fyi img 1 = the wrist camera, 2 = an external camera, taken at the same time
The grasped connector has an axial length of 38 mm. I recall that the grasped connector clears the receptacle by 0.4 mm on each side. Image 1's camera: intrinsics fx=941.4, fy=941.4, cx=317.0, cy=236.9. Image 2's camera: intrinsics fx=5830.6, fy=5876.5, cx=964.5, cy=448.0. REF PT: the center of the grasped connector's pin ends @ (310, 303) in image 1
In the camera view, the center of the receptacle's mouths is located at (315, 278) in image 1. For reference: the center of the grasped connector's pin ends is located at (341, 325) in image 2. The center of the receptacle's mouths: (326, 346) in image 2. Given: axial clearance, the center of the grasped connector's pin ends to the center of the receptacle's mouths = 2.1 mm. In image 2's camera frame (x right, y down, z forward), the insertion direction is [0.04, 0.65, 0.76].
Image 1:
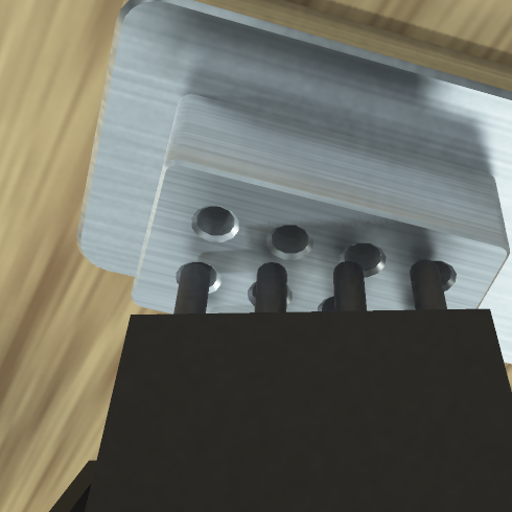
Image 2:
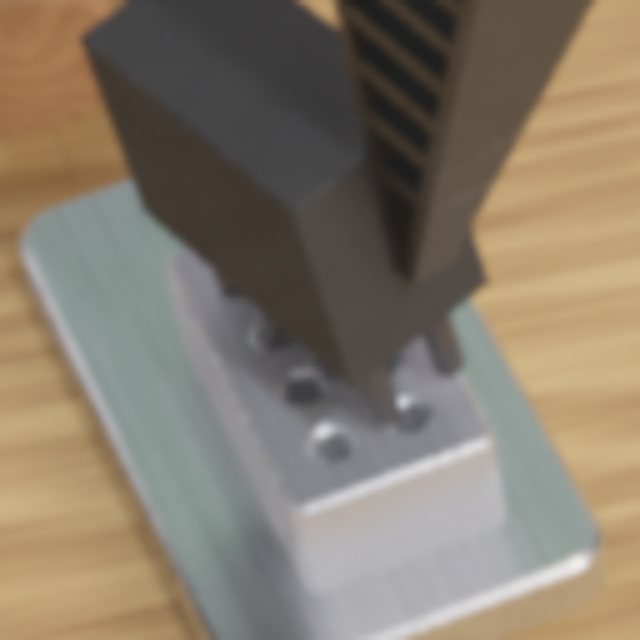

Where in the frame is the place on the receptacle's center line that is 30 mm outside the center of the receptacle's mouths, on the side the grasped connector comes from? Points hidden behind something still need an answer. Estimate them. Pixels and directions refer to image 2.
(287, 134)

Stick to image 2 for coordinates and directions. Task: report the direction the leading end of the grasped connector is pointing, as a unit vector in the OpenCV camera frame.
[0.13, 0.61, 0.78]

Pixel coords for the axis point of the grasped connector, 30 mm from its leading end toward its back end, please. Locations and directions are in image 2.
(272, 122)

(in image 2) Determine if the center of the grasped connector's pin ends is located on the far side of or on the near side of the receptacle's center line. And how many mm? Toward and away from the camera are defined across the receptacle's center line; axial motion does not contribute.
Far side, 0.5 mm

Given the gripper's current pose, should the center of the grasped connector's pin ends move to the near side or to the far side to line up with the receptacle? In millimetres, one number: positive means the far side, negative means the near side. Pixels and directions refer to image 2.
-0.5

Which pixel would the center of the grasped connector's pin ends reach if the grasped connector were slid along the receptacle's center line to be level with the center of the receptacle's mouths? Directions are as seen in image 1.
(311, 289)

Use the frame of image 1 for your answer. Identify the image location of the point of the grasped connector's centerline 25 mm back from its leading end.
(313, 487)

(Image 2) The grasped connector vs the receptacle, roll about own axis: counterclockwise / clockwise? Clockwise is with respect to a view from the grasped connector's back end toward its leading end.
Counterclockwise

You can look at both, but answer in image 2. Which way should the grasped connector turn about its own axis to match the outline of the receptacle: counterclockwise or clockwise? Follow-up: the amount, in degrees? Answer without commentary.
Clockwise, 17.7°

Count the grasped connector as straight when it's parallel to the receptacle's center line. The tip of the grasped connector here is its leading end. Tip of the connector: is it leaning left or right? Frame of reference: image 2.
Right.

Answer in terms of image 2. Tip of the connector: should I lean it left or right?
Left.

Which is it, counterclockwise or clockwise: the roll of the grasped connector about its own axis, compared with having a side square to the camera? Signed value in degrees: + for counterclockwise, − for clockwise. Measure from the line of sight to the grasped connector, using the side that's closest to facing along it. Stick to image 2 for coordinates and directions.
+24.6

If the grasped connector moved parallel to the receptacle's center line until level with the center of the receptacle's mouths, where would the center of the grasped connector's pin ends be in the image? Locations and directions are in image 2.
(343, 339)

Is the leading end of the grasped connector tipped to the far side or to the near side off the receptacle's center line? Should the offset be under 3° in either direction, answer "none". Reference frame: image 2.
none

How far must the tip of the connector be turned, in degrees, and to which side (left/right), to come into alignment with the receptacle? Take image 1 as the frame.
1.8 degrees, right

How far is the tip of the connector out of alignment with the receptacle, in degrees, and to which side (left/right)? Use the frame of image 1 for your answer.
1.8 degrees, left
